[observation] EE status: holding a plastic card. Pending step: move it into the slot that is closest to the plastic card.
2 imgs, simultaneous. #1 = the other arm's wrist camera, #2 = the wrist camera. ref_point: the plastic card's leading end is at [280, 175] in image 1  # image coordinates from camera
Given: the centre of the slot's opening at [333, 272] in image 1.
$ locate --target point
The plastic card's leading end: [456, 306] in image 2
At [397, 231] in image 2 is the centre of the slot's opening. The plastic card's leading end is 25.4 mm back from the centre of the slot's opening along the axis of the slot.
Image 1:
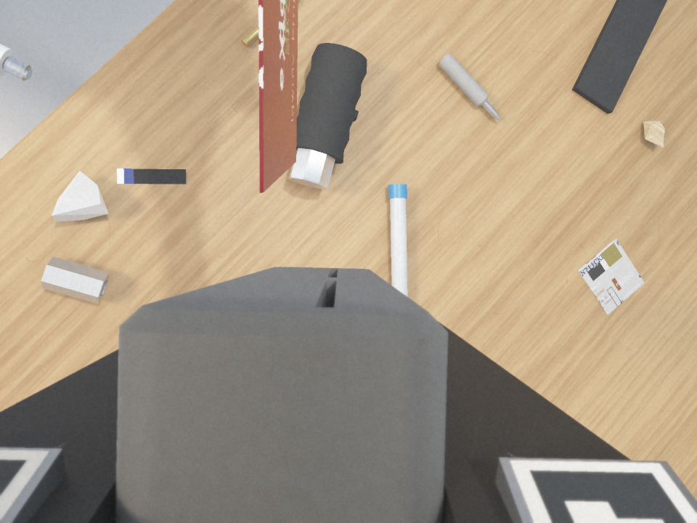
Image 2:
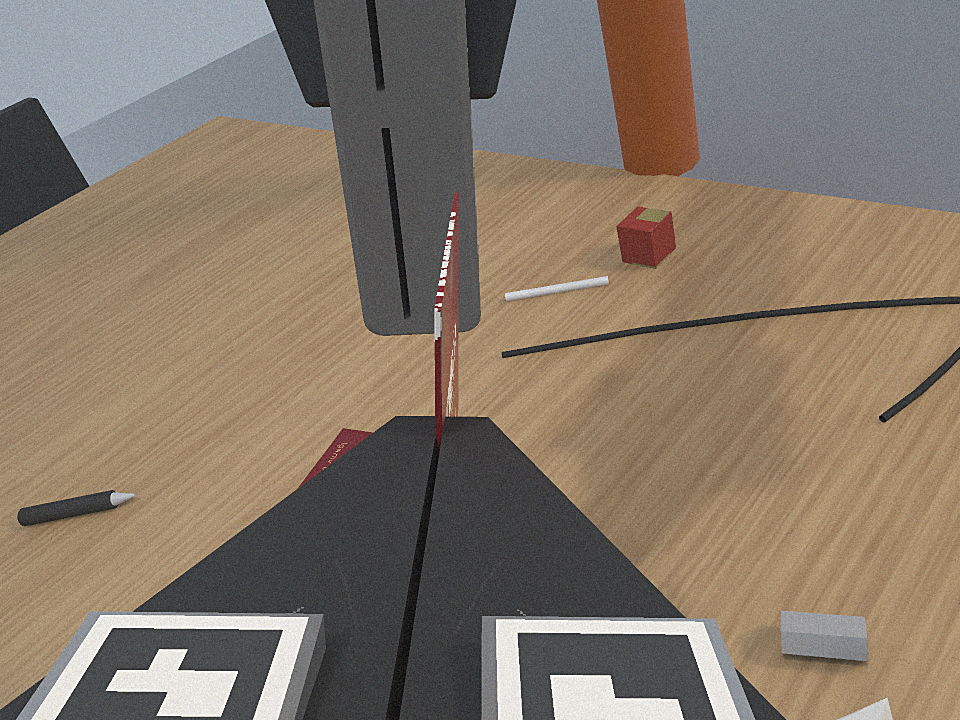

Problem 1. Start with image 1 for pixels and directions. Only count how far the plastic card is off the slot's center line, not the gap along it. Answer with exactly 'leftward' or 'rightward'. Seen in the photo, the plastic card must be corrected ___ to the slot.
rightward
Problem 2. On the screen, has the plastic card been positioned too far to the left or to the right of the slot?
It has been positioned too far to the left.
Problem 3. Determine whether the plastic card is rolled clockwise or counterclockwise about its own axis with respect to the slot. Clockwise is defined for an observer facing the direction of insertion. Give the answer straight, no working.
Clockwise
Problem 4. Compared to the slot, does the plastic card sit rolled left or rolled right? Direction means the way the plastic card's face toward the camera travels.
Left
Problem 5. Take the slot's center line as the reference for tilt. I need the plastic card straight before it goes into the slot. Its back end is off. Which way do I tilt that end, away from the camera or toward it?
Away from the camera.
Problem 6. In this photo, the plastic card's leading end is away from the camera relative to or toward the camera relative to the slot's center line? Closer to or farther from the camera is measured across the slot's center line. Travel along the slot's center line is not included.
Away
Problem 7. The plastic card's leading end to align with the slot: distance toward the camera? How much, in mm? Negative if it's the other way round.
8
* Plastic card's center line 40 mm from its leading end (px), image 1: [281, 15]
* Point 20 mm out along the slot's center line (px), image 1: [335, 194]
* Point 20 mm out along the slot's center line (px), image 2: [392, 271]
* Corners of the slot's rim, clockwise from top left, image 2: [381, 129], [389, 129], [411, 318], [404, 318]
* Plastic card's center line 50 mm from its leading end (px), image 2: [448, 390]
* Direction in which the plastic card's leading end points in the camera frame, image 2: [0.00, -0.36, 0.93]
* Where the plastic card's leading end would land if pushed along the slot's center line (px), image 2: [457, 253]
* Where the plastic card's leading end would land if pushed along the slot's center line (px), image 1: [278, 269]
